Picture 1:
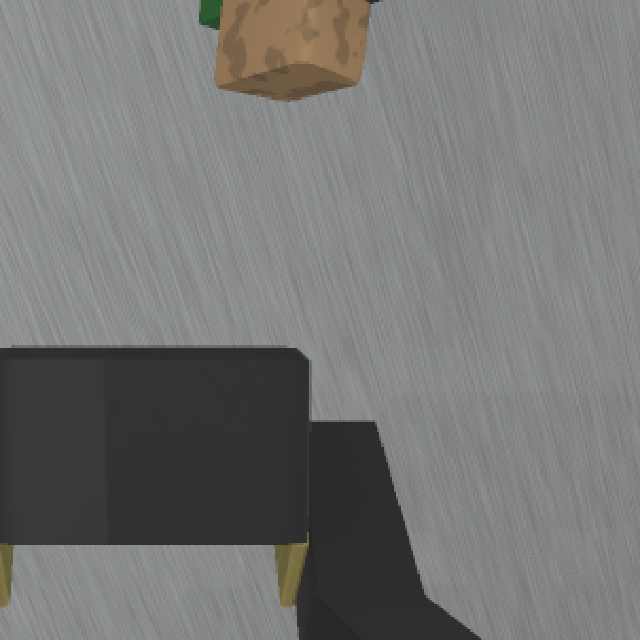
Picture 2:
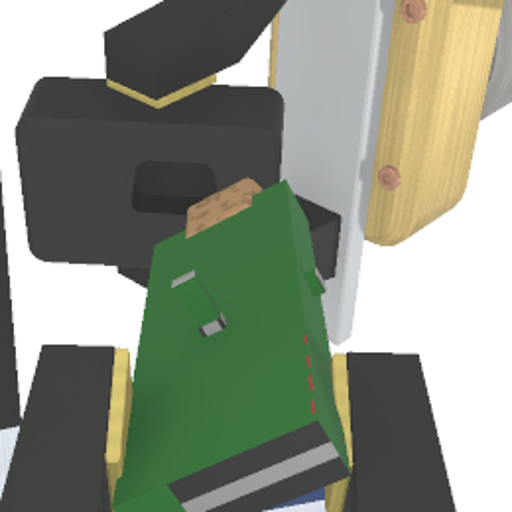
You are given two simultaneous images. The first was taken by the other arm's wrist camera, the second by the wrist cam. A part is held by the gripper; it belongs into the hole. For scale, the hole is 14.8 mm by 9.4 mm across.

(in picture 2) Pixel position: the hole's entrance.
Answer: (175, 189)

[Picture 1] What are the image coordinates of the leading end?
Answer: (290, 84)

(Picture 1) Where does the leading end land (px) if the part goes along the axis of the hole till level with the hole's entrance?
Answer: (287, 352)

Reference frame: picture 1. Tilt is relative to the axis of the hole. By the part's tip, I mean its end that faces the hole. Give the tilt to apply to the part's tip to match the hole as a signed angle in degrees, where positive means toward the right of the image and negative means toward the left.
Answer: +6.0°

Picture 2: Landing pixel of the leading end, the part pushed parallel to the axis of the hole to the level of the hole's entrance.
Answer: (239, 139)

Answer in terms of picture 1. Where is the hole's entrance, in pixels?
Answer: (173, 360)

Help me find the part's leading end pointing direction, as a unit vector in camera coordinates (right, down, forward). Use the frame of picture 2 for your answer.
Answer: [0.01, -0.62, 0.78]

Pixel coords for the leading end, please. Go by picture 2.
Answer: (230, 213)

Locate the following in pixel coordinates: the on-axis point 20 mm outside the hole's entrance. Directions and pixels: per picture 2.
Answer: (162, 256)

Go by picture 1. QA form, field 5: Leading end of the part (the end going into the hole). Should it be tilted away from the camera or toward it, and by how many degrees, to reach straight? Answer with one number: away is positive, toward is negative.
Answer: -2.8°

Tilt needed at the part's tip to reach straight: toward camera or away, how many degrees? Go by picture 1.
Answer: Toward, 2.8°

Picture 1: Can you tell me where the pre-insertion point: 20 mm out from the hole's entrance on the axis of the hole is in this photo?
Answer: (174, 145)

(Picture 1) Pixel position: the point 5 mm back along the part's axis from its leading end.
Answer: (297, 22)

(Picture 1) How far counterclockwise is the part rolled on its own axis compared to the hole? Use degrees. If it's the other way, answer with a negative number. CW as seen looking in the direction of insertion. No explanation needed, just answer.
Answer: 30.1

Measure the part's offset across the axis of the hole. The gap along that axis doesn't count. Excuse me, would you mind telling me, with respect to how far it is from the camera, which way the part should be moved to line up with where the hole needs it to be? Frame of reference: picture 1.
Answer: Farther from the camera

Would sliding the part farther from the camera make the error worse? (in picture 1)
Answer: No

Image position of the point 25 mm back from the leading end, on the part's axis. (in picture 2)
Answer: (230, 301)

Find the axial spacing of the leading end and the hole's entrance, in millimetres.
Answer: 22
